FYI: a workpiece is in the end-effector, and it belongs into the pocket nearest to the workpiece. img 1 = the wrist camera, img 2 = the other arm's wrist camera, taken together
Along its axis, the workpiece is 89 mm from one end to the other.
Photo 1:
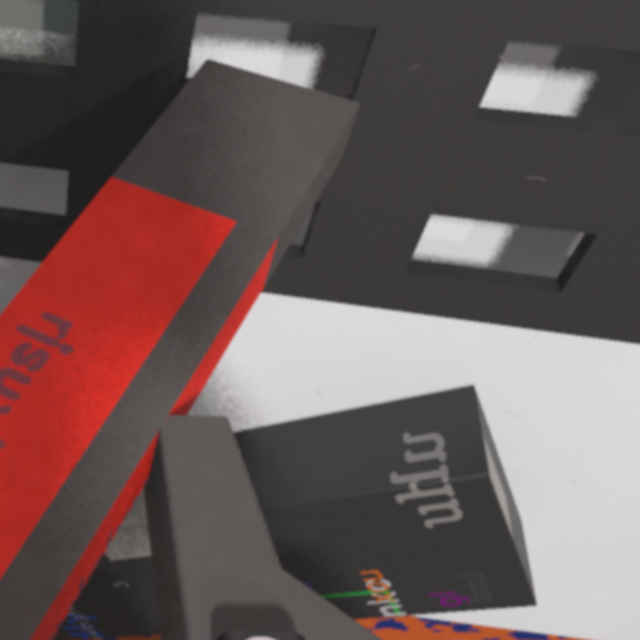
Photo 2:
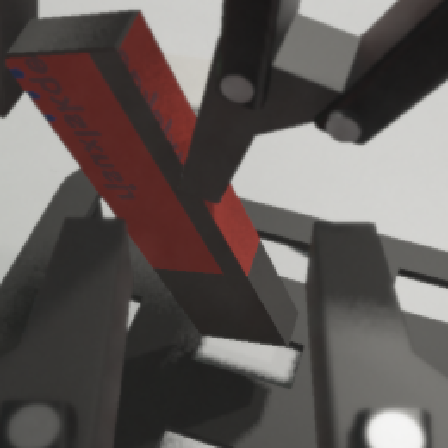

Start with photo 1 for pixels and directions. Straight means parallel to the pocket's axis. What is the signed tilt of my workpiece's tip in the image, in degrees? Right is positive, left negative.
20°
